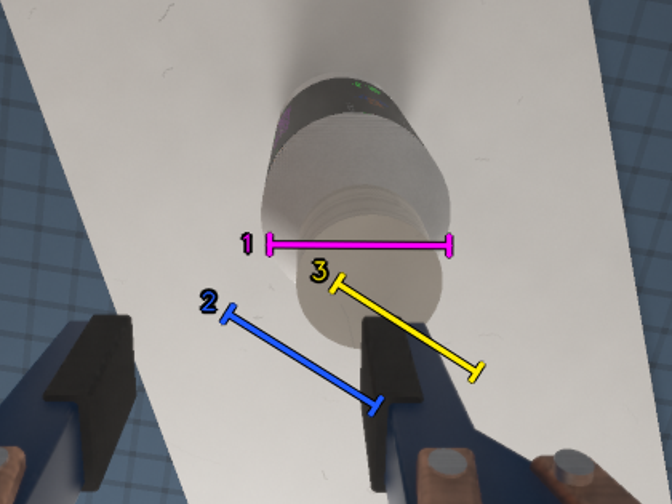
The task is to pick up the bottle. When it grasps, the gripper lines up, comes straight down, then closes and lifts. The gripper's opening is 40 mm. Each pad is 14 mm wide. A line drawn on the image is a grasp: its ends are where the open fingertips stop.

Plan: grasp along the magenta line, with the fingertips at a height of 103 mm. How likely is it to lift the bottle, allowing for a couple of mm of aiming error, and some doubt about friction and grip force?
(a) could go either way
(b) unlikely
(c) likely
c
